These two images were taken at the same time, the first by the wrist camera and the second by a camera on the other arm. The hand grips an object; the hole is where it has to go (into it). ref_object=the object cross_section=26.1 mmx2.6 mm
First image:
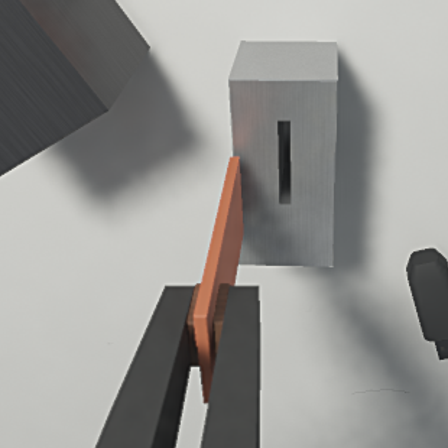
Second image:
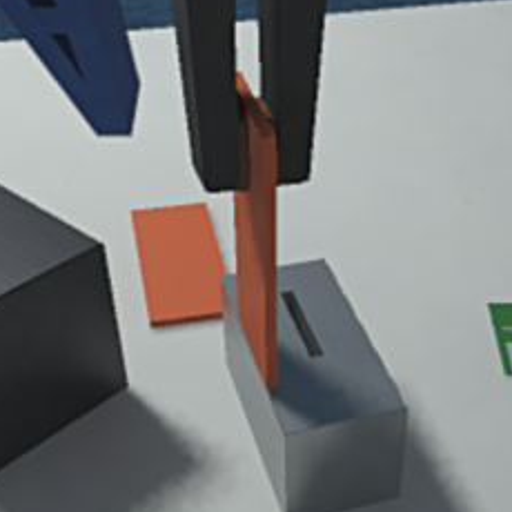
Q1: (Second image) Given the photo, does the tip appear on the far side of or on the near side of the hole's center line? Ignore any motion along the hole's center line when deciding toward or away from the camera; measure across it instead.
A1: Near side

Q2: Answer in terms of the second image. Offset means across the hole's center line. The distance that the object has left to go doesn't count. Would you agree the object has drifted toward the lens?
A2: Yes

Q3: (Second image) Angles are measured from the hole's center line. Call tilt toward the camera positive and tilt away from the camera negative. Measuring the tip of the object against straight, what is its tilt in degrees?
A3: -2.3°

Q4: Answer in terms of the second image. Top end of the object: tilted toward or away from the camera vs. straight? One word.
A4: toward

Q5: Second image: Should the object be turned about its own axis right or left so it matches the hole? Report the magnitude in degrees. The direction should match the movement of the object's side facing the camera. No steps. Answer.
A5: 0.0°

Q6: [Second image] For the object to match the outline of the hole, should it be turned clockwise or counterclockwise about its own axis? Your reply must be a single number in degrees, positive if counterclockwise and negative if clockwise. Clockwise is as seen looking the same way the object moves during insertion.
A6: 0.0
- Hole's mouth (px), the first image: [284, 163]
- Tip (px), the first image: [237, 195]
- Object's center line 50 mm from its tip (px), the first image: [213, 317]
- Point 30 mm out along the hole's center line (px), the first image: [277, 222]
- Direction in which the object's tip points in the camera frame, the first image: [0.03, -0.53, 0.85]
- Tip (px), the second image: [256, 350]
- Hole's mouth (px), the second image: [301, 322]
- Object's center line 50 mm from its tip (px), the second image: [252, 164]
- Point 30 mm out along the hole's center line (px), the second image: [300, 219]
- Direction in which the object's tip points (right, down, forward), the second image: [-0.06, 0.73, 0.68]
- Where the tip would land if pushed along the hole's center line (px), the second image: [257, 357]
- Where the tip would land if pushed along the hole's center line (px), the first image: [237, 191]
